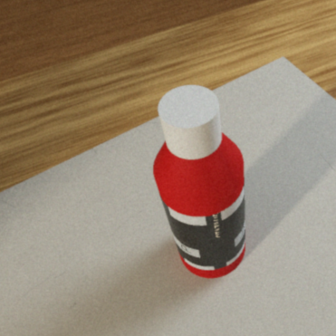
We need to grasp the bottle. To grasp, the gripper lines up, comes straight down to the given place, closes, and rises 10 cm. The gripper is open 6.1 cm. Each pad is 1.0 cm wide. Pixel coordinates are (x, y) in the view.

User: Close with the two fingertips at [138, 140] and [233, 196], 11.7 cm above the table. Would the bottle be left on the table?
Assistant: Yes
